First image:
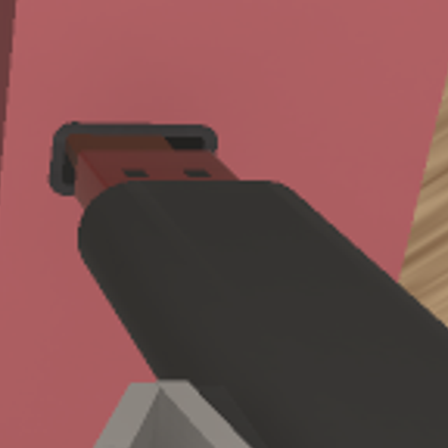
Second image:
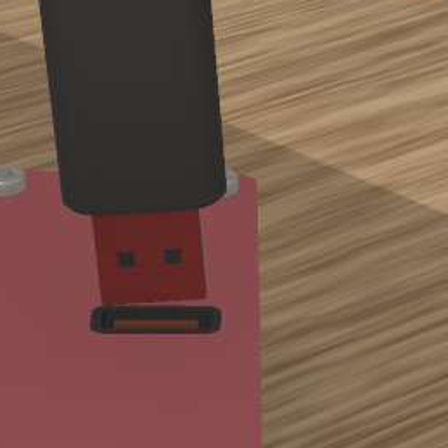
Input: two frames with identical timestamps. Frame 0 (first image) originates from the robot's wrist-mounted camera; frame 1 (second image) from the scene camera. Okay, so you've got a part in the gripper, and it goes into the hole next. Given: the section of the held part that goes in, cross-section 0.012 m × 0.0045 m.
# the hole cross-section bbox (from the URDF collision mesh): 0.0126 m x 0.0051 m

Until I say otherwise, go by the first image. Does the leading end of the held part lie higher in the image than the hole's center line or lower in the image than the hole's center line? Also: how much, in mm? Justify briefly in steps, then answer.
Leading end at [141, 173], hole at [132, 160]
Gap along the axis ≈ 3.2 mm
Pushed straight in, it lands at [133, 160]
Its miss has a component of 0.7 px toward the top of the picture
Scale that way ≈ 10.09 px/mm
Offset = 0.7 / 10.09 = 0.1 mm
Answer: higher, 0.1 mm
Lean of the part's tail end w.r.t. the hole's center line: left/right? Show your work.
Leading end at [141, 173]
30 mm back along its center line: [284, 340]
If it were straight, that would be at [251, 340]
The difference has a component of 33.8 px right
At about 15.25 px/mm, that's 33.8 / 15.25 = 2.2 mm
Its tail end leans asin(2.2 / 30) = 4° that way, so its leading end points left
Answer: right
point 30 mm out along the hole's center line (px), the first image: [234, 318]
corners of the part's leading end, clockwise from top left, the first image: [78, 150], [211, 150], [204, 196], [72, 196]
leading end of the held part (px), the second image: [154, 294]
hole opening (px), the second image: [156, 319]
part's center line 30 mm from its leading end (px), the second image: [129, 46]
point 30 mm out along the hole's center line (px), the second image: [151, 73]
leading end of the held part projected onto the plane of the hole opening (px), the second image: [155, 319]
